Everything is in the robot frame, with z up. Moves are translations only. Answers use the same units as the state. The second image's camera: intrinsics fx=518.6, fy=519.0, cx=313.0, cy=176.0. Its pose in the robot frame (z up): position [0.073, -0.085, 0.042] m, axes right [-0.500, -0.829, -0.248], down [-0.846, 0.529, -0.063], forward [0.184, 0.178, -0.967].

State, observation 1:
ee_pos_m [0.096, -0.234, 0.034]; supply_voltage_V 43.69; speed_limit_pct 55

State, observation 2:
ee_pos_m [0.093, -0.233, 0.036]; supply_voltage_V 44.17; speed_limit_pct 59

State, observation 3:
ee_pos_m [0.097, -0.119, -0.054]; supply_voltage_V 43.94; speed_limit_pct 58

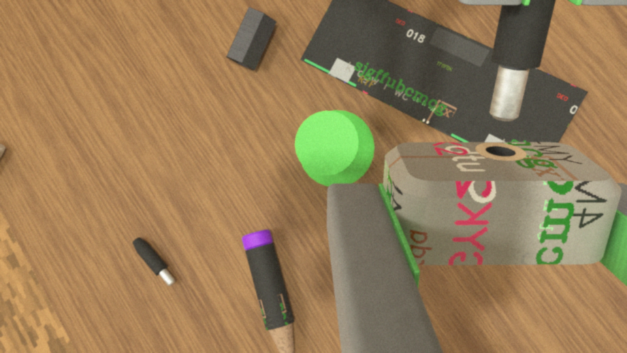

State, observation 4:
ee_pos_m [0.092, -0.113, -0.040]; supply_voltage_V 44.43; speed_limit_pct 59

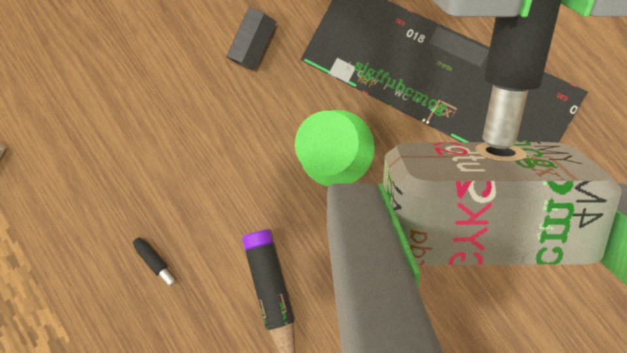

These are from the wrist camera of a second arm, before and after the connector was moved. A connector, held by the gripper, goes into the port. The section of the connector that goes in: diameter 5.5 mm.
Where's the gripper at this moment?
[0.092, -0.113, -0.040]
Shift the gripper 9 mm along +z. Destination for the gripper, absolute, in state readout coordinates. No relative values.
[0.092, -0.113, -0.031]
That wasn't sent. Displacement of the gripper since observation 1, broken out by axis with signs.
[-0.004, 0.121, -0.074]
